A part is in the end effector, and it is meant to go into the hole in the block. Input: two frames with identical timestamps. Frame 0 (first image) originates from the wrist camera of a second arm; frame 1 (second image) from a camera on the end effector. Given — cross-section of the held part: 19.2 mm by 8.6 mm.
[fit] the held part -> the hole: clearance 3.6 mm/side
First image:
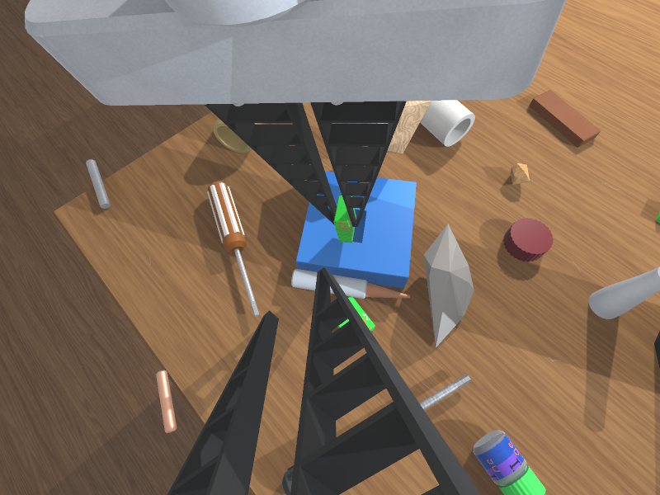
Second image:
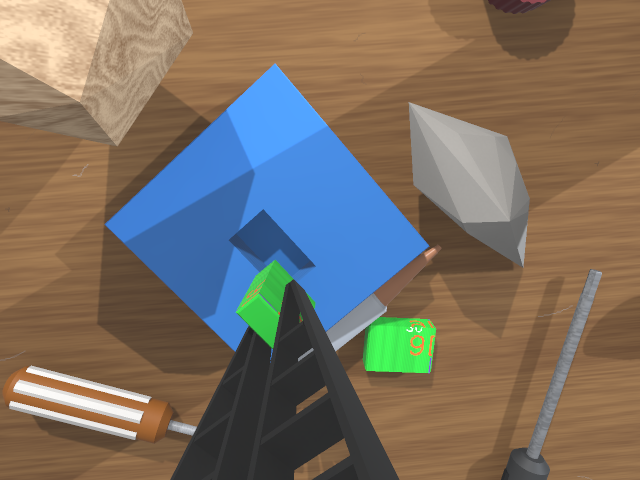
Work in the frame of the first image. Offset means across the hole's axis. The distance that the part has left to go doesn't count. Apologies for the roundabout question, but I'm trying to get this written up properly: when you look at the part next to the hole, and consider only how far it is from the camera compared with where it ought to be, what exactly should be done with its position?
Move it farther from the camera
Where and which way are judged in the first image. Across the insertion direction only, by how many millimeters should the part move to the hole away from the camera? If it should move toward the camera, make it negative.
+10 mm
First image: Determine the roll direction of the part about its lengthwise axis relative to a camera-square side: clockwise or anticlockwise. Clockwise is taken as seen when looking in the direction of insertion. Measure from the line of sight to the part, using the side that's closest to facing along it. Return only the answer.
clockwise
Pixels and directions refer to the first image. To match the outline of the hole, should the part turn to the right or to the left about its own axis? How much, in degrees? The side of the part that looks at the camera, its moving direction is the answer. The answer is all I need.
0 degrees
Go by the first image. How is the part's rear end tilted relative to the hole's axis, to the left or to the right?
left
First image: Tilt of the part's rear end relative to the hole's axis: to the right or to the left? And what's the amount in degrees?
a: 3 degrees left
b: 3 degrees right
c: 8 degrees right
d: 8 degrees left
d
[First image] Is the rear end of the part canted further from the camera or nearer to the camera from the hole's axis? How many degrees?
further, 1 degree
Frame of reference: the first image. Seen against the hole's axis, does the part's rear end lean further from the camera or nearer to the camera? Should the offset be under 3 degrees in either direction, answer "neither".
neither
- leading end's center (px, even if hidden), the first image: x=348, y=230
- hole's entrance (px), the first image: x=353, y=225
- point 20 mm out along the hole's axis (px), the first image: x=354, y=209
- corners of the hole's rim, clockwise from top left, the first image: x=345, y=208, x=366, y=210, x=362, y=243, x=339, y=239
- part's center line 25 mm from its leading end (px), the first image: x=343, y=209
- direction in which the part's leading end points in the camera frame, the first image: [0.16, 0.47, 0.87]
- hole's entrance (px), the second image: x=272, y=253
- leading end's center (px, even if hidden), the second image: x=286, y=288
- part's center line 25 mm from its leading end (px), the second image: x=272, y=327
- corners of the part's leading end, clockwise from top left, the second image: x=258, y=275, x=275, y=261, x=313, y=301, x=296, y=314
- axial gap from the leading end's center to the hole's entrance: 10 mm
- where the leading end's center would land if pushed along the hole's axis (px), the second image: x=287, y=279
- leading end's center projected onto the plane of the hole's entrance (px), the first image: x=347, y=236
